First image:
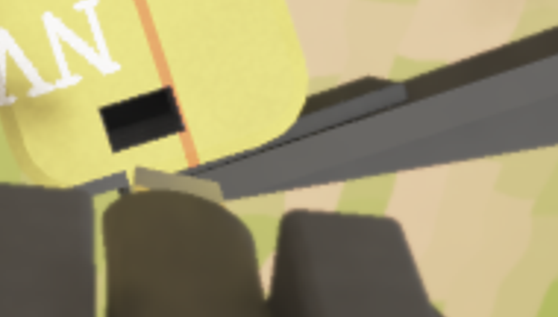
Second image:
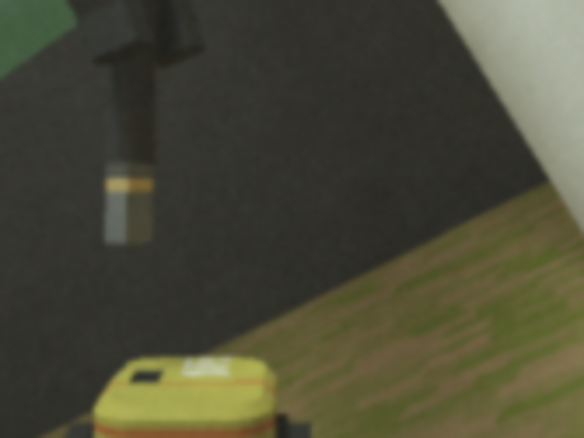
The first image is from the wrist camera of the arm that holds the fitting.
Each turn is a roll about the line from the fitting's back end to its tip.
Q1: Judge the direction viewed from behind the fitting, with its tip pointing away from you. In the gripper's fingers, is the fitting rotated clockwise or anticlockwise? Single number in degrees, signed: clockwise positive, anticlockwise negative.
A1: +6.4
